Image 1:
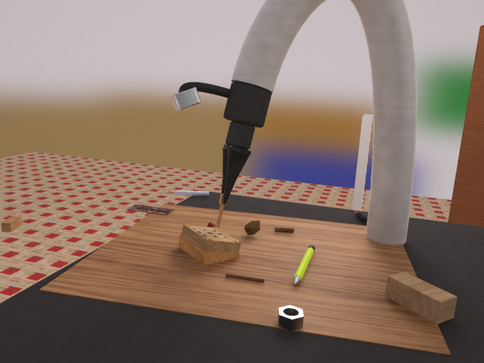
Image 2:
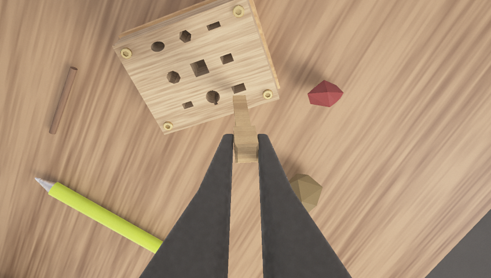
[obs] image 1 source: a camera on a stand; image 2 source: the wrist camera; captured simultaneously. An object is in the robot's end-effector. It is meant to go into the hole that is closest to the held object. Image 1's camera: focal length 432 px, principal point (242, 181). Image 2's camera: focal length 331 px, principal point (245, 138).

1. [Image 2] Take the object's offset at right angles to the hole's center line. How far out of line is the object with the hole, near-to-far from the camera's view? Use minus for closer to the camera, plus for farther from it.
+3.0 mm
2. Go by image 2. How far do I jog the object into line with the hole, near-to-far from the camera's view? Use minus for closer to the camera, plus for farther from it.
-3.0 mm
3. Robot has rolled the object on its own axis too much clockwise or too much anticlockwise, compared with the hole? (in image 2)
clockwise
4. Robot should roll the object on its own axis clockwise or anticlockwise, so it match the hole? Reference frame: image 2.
anticlockwise
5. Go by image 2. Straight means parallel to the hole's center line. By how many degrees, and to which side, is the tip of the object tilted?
5° to the left
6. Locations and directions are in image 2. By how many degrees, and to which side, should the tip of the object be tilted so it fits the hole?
5° to the right
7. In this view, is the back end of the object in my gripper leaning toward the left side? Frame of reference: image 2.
No
